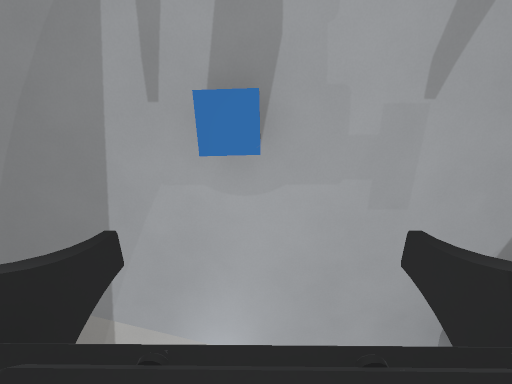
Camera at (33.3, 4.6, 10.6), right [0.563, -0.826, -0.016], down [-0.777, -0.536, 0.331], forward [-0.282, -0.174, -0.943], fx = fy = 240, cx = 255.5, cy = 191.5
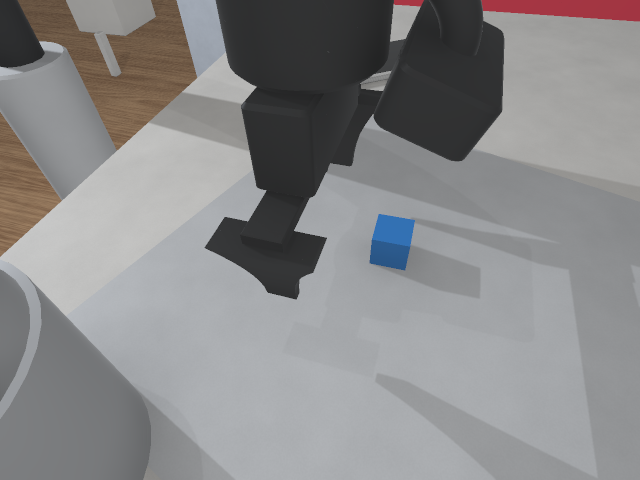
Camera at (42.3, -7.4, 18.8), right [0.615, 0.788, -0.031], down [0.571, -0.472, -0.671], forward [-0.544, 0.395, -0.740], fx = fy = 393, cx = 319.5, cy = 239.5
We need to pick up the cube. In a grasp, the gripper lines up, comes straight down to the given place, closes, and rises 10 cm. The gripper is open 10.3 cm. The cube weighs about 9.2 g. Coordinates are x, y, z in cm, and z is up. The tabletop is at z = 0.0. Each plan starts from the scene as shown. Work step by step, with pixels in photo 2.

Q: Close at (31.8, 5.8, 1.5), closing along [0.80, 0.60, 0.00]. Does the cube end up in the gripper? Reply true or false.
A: Open fingertips: (312, 215) and (484, 244)
Their height above the table: 1.5 cm
Way in: clear.
The fingers overlap it by 0.7 cm from their tips.
Width at the pads: 2.1 cm
Once gripped, the pads press on it head-on.
Weight: about 9.2 g
Center of mass: (391, 242), 0.7 cm horizontally from the middle of where it's gripped
The pads can hold that.
Answer: true

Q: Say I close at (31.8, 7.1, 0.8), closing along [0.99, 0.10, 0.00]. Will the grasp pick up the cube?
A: Open fingertips: (347, 189) and (480, 272)
Their height above the table: 0.8 cm
Way in: clear.
The fingers overlap it by 1.4 cm from their tips.
They meet a corner or a slope.
That's too steep for friction to hold.
Answer: No.

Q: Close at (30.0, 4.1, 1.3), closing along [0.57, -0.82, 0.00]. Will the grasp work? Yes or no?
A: Open fingertips: (330, 293) and (371, 175)
Their height above the table: 1.3 cm
Way in: clear.
Between the pads: nothing. They close 0.6 cm to the side of it.
Answer: No

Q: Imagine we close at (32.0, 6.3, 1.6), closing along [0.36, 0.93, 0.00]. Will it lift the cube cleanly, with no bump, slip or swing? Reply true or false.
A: Open fingertips: (321, 246) and (478, 207)
Their height above the table: 1.6 cm
Way in: clear.
The fingers overlap it by 0.6 cm from their tips.
Width at the pads: 2.6 cm
Once gripped, the pads press on it about 10° from head-on.
Weight: about 9.2 g
Center of mass: (391, 242), 0.5 cm horizontally from the middle of where it's gripped
The pads can hold that.
Answer: true
